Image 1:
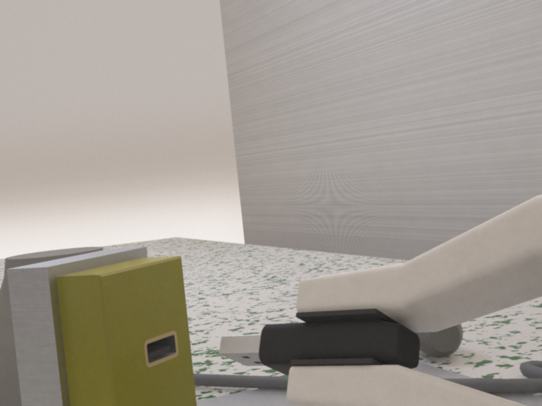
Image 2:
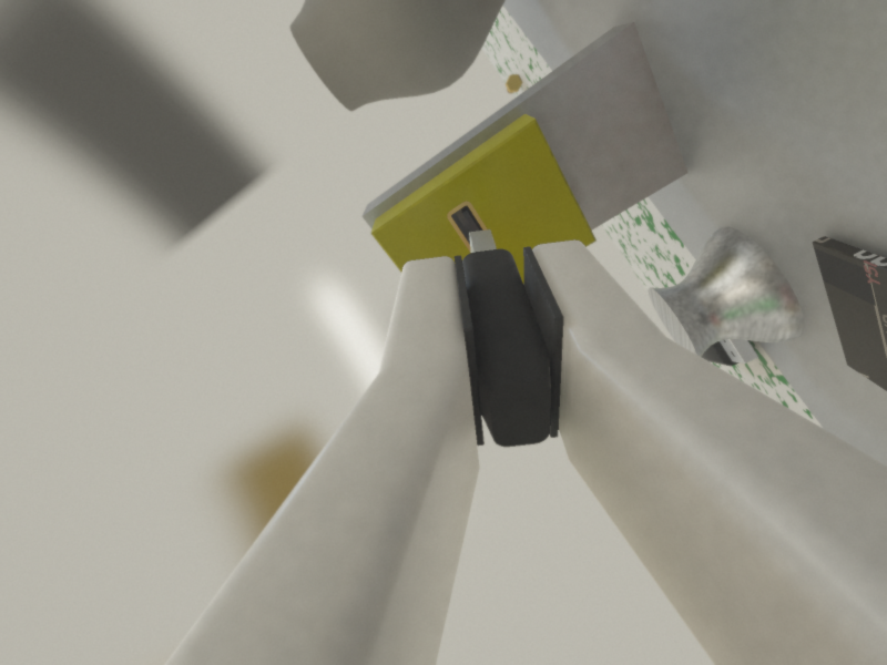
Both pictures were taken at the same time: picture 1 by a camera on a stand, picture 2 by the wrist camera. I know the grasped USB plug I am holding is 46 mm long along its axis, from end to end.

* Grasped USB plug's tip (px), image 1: (233, 351)
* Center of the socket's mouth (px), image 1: (161, 348)
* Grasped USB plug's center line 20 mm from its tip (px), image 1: (304, 349)
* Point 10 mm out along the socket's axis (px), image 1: (195, 348)
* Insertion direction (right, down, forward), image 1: [-0.88, 0.07, 0.47]
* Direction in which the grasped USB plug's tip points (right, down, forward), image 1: [-0.84, 0.11, 0.53]
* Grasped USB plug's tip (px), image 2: (481, 256)
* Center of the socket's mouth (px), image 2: (471, 230)
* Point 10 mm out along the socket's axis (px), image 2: (475, 243)
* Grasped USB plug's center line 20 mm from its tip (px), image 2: (494, 306)
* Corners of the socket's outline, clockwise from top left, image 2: (450, 215), (466, 204), (492, 244), (476, 254)
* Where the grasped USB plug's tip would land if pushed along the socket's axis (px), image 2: (473, 226)
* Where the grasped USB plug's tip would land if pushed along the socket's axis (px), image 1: (163, 351)
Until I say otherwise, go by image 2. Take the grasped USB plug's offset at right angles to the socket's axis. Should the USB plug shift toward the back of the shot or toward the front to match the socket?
Toward the back
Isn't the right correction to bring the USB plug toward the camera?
No
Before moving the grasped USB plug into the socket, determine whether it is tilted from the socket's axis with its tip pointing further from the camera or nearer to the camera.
Nearer
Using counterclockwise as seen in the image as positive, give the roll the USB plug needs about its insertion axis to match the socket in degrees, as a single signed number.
27
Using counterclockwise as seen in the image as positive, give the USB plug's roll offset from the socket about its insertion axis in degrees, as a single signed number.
-27
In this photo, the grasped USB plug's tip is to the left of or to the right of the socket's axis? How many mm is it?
Right, 0.6 mm
